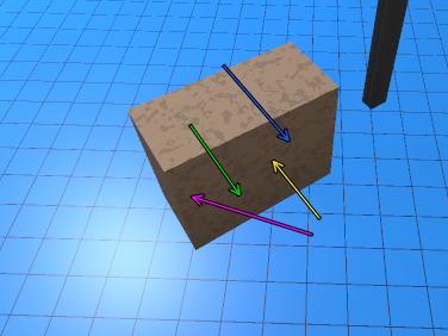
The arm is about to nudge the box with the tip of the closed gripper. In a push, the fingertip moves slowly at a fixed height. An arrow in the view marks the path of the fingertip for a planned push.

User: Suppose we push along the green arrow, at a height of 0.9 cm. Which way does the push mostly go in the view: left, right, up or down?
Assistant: down

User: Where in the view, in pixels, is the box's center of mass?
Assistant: (243, 146)

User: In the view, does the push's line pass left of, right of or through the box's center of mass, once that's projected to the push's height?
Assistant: Left of it

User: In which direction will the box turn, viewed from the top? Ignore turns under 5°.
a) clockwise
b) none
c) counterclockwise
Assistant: c
